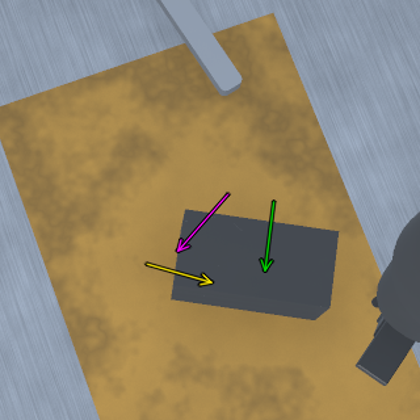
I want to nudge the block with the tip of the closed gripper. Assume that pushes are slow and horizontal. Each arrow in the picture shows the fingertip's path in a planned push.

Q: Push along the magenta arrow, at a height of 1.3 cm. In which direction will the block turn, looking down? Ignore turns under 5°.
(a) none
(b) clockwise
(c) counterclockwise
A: c
